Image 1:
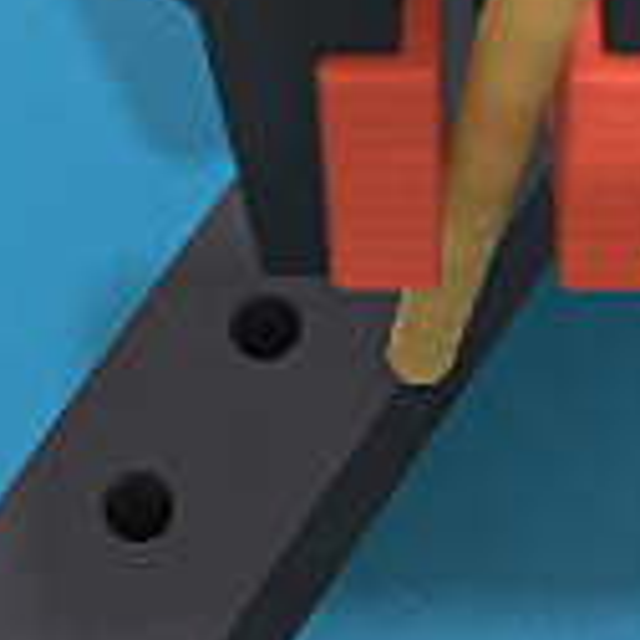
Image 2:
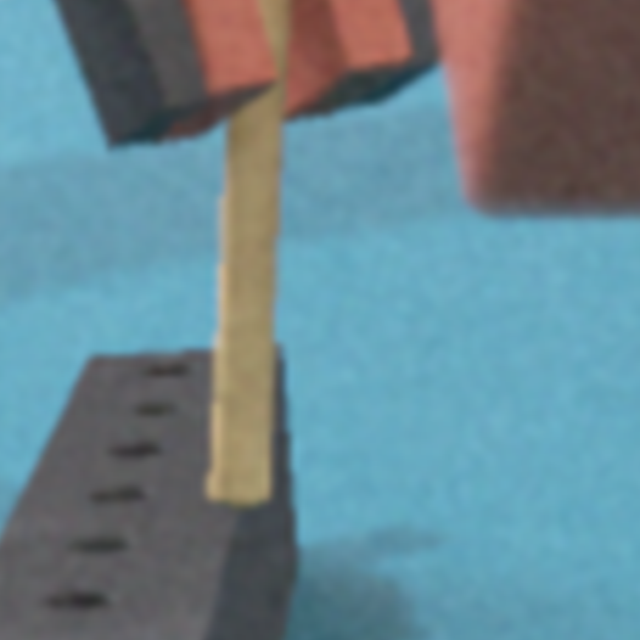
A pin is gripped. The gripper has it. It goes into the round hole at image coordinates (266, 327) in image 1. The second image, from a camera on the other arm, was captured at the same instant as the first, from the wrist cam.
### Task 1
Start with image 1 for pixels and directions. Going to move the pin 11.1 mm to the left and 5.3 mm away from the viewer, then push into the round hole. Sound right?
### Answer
Not yet. Swing the pin's back end 7° to the left, pivoting on its bottom. Then make that move, and guide it straight in.
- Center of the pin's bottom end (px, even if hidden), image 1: (420, 356)
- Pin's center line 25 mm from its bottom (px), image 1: (461, 228)
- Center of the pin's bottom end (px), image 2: (239, 502)
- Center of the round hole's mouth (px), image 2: (101, 544)
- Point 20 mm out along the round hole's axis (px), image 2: (81, 316)
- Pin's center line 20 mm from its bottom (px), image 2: (248, 271)
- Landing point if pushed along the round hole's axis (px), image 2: (241, 525)
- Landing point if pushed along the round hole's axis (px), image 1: (420, 365)
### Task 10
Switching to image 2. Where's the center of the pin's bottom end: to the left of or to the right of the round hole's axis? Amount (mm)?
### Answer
12.0 mm right
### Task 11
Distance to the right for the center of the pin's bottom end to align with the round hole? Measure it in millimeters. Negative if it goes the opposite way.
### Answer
-12.0
